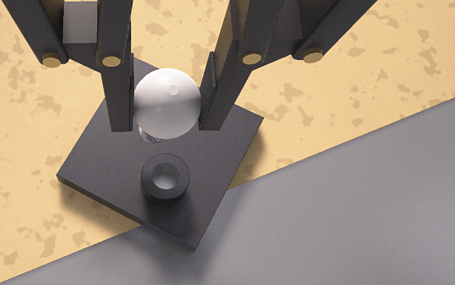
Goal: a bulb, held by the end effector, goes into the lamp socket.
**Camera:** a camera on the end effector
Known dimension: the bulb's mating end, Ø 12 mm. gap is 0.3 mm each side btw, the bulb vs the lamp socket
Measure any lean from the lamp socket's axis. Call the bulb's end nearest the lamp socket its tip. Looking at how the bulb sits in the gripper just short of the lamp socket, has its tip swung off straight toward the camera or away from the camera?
Its tip has swung 5.5° away from the camera.
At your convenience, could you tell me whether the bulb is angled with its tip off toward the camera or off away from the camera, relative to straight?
Away
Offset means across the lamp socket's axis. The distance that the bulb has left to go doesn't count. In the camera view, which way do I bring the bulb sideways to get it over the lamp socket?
To the right
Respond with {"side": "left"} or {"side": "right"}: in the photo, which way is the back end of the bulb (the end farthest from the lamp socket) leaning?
{"side": "right"}
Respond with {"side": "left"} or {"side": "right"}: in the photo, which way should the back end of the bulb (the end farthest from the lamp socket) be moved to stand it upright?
{"side": "left"}
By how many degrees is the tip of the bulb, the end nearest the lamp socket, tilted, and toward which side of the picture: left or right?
7.1° to the left
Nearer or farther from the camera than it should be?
farther
